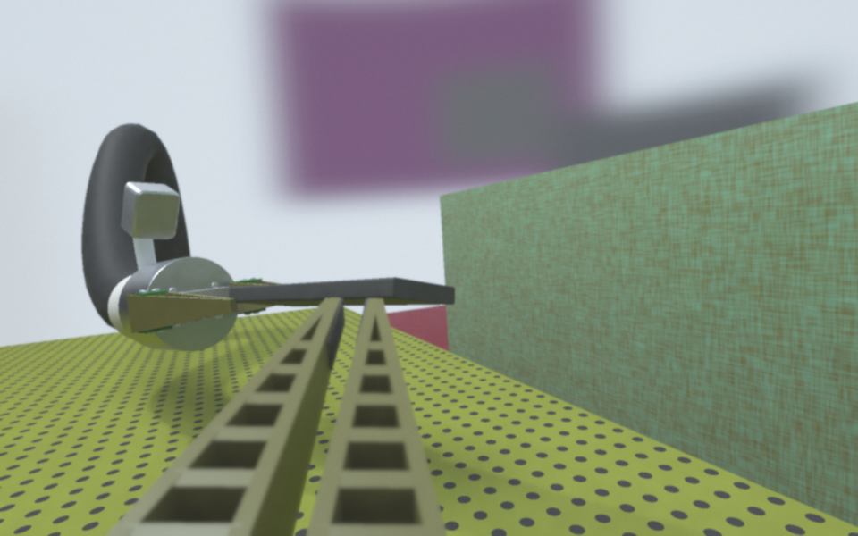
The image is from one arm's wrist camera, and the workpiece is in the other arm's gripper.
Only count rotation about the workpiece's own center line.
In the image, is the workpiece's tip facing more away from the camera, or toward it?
Toward
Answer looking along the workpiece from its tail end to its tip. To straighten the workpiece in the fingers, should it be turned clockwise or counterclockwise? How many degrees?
Clockwise, 12°
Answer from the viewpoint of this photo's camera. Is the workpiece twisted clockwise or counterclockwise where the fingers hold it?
Clockwise
